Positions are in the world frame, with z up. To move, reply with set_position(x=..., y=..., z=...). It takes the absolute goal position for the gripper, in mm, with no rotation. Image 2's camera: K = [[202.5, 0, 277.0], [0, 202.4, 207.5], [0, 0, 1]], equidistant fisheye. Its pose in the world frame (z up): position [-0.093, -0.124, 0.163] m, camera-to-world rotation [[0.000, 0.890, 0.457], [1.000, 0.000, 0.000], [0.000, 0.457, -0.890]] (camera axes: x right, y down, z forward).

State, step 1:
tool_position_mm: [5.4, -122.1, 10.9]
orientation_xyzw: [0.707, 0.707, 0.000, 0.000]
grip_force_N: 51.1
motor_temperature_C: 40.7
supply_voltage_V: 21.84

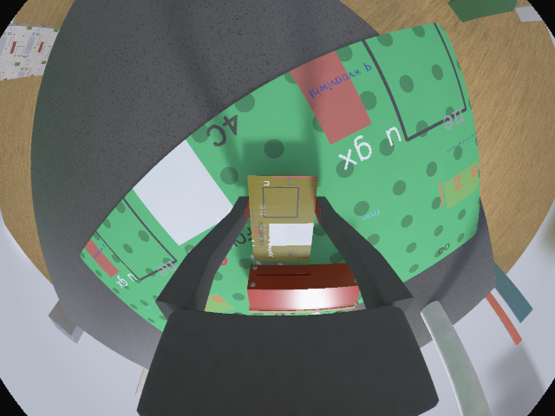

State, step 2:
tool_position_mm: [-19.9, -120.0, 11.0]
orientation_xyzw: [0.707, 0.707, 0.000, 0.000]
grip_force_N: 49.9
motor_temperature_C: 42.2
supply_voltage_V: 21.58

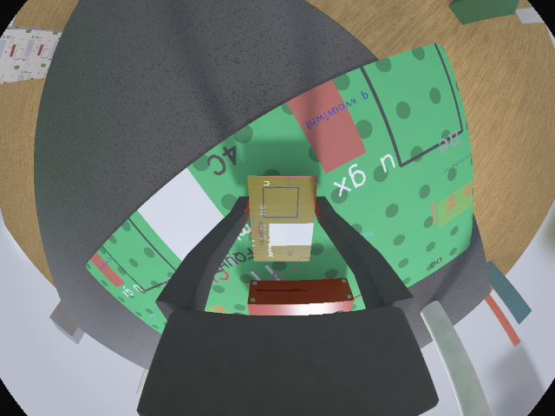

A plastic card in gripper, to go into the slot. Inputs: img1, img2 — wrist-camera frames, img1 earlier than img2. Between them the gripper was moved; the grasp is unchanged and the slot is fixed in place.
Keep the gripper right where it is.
set_position(x=-19.9, y=-120.0, z=11.0)
